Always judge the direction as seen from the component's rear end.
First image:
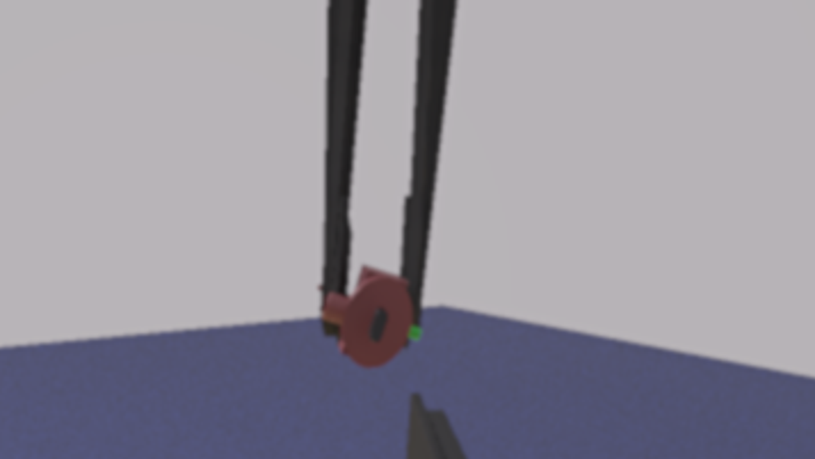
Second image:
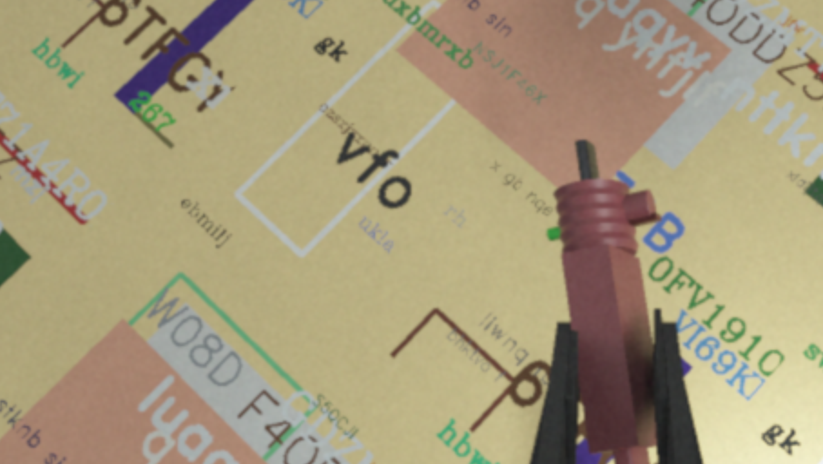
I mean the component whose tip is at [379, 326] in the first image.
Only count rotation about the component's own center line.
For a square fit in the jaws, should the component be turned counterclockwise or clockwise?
clockwise
